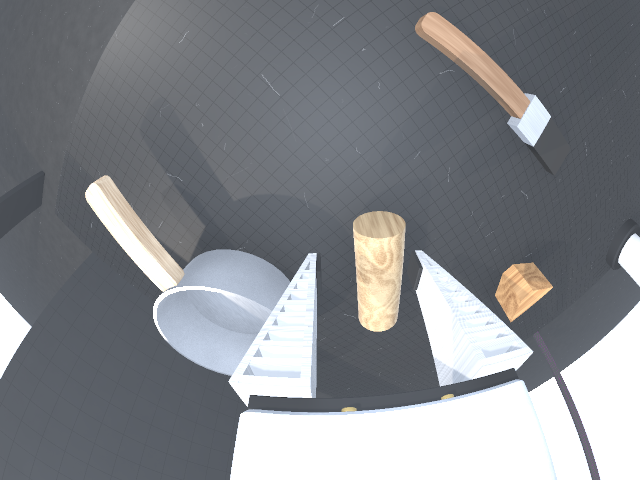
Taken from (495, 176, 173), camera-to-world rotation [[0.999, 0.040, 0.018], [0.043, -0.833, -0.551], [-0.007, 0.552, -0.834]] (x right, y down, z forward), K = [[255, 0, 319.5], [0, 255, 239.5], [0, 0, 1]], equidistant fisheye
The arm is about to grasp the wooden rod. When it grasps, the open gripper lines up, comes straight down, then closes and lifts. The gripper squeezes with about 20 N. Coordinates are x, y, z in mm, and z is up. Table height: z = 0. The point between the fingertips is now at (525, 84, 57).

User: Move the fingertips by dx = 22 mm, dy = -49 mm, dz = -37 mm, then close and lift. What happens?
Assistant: It's held firmly, and lifts cleanly.
